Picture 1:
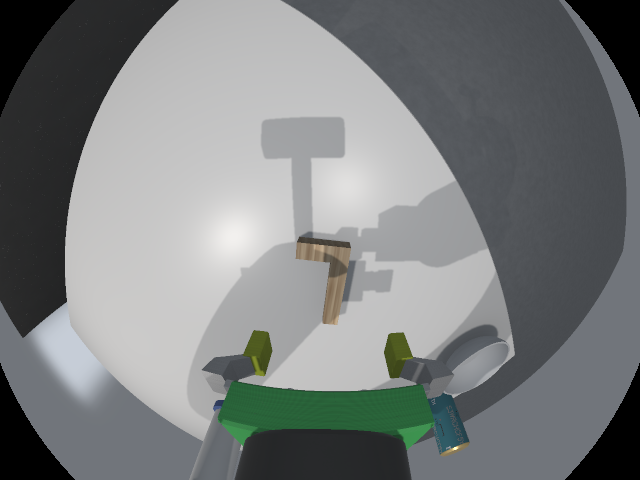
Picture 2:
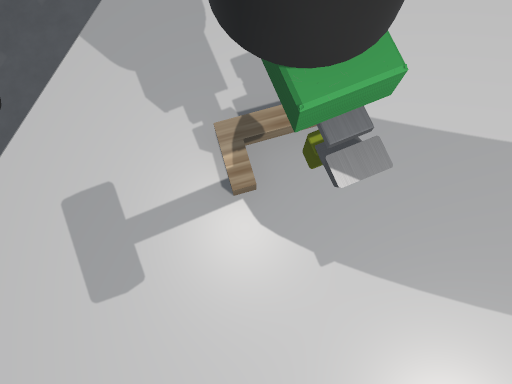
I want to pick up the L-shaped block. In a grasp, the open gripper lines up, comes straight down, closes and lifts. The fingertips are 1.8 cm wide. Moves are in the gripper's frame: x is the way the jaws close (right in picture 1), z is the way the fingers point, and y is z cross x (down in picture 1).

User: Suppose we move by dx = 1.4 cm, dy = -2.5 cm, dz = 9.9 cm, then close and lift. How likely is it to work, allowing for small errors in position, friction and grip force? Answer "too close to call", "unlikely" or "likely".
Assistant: unlikely

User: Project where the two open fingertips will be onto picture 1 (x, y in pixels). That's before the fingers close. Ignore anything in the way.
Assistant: (305, 254) and (381, 255)
